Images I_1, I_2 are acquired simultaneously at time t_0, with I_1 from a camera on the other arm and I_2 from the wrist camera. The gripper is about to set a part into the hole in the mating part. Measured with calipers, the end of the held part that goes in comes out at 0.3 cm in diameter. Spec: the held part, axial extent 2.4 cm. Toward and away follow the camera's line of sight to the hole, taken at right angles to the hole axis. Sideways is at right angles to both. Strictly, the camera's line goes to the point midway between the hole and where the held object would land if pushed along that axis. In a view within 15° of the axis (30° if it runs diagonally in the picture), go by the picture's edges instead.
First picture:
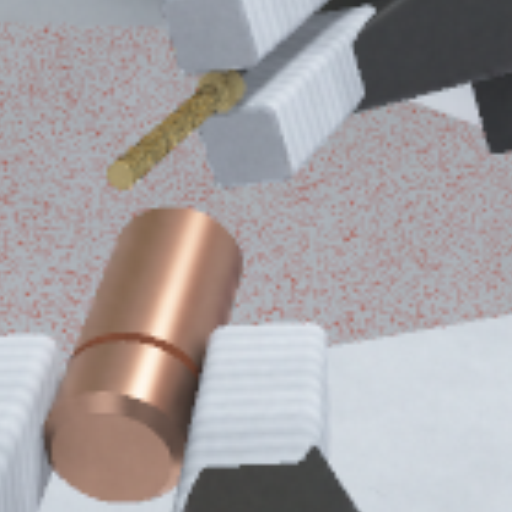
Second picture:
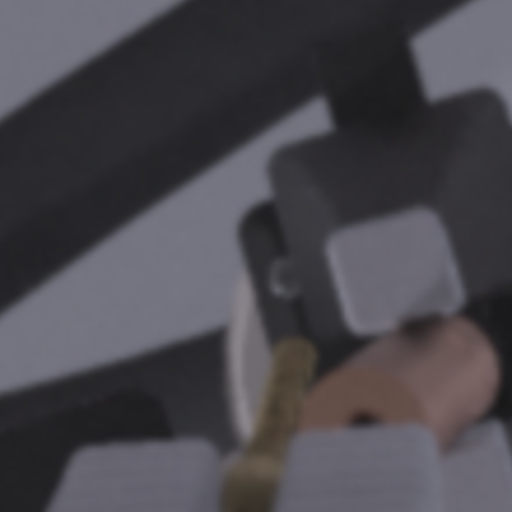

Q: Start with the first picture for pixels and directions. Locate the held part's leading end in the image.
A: (119, 176)
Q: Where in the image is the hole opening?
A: (179, 259)
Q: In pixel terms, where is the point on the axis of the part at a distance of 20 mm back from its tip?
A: (209, 98)
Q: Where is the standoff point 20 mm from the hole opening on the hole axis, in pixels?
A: (222, 132)
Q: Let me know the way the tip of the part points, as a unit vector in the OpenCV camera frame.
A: [-0.31, 0.33, -0.89]
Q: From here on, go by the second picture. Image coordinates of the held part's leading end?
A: (294, 356)
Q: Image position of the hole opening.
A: (363, 435)
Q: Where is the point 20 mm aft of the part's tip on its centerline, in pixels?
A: (262, 477)
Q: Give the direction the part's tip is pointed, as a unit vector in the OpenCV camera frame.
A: [-0.03, -0.24, 0.97]
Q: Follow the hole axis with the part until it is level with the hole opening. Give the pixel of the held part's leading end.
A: (359, 313)
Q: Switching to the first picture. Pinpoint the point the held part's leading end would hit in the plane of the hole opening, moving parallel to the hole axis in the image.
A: (75, 282)
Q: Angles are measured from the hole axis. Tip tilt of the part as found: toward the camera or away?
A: As found, the tip is tilted 3° toward the camera.
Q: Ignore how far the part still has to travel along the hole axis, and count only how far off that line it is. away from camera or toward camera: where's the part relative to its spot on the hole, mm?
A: away from camera, 6.3 mm
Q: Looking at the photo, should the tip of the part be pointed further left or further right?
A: It should be pointed further right.
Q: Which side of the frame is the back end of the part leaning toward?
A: Right
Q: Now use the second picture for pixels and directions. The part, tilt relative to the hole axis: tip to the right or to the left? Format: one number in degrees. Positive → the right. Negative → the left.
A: -13
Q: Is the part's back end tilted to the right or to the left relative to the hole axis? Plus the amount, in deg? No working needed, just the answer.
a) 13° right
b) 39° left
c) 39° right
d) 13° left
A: a
